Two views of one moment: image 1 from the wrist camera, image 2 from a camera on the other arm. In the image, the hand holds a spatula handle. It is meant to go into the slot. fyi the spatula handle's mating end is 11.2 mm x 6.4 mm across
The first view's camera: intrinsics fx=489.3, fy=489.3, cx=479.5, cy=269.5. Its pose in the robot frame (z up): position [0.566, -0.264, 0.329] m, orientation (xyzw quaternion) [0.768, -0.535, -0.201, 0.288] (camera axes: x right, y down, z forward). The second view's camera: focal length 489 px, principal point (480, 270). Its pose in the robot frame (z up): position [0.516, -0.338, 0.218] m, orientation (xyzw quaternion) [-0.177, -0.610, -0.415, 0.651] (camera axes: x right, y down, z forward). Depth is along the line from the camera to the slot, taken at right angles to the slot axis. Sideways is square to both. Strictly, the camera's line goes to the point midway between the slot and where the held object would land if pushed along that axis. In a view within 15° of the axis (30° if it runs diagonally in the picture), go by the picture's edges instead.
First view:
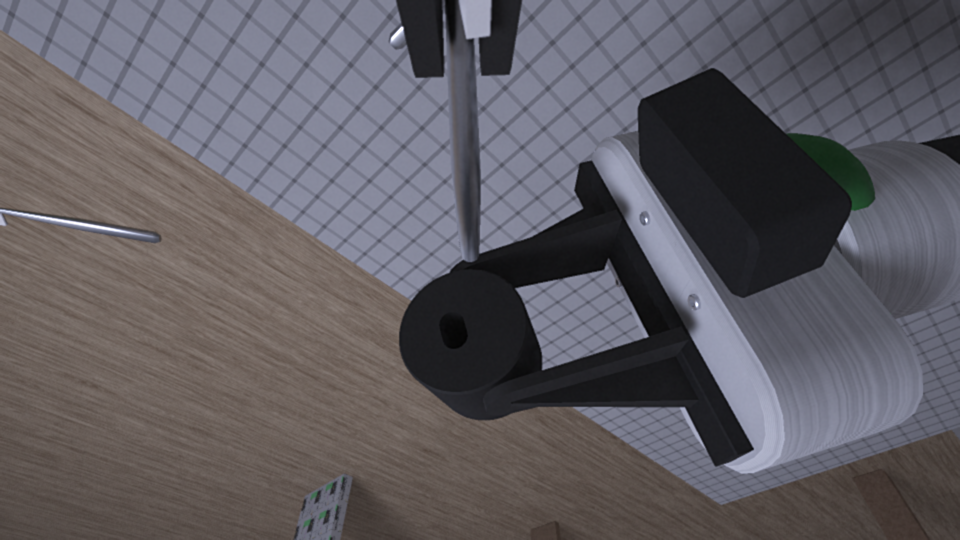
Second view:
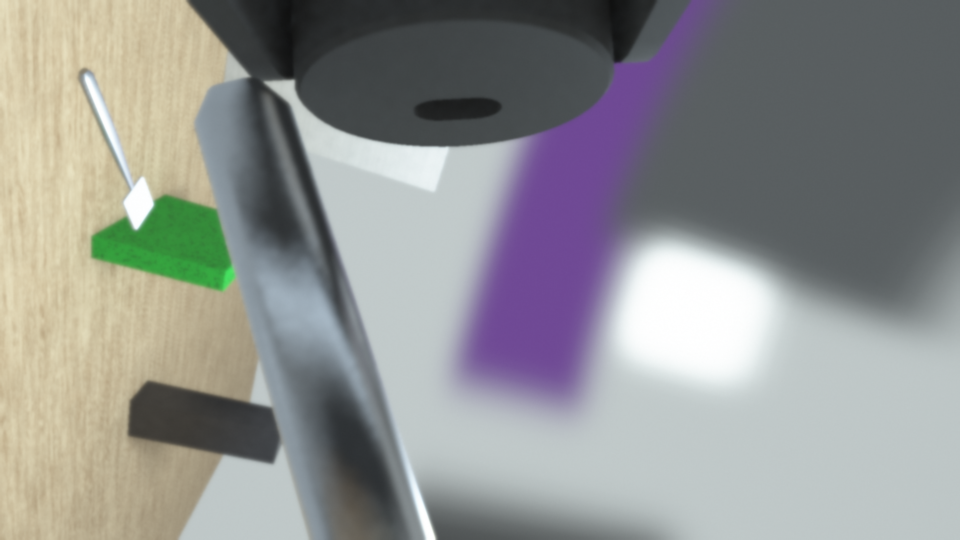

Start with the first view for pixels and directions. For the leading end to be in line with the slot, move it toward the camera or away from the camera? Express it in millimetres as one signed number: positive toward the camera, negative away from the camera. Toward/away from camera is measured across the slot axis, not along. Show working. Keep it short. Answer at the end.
The first view: leading end at (469, 249), slot at (453, 330)
The second view: leading end at (236, 90), slot at (457, 109)
Let g be the gap along the axis, d the offset away from the first view's camera, and s the offset to the right in the first view
s ≈ 18.4 mm
In the first view it looks 18.8 mm out along the axis: 0.46 g + 0.88 d - 0.11 s = 18.8
In the second view it looks -3.6 mm out along the axis: 0.93 g + 0.08 d - 0.35 s = -3.6
Solving: g = 1.1 mm, d = 23.1 mm
Answer: 23.1
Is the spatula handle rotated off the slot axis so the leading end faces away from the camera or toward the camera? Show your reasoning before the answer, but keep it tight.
Leading end at (469, 249)
50 mm back along its center line: (466, 188)
If it were straight, that would be at (421, 153)
The difference has a component of 45.9 px toward the camera
At about 2.87 px/mm, that's 45.9 / 2.87 = 16.0 mm
Its tail end leans asin(16.0 / 50) = 19° that way, so its leading end points away from the camera
Answer: Away
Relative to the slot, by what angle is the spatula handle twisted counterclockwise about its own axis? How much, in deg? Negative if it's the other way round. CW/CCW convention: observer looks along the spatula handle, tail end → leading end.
-8
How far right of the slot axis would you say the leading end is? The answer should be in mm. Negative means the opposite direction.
18.4
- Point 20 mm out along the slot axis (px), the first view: (434, 304)
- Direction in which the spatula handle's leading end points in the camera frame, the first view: [-0.01, 0.27, 0.96]
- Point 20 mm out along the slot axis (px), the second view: (465, 243)
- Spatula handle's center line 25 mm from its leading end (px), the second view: (294, 280)
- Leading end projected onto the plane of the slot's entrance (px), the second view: (235, 81)
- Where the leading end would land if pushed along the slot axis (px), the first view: (470, 251)
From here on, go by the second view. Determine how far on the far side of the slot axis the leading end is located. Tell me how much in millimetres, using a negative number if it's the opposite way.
-7.5
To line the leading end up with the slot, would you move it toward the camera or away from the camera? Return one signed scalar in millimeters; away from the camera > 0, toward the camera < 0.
7.5
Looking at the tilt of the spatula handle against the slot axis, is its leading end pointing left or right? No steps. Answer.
Left
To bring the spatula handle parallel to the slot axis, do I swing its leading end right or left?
Right
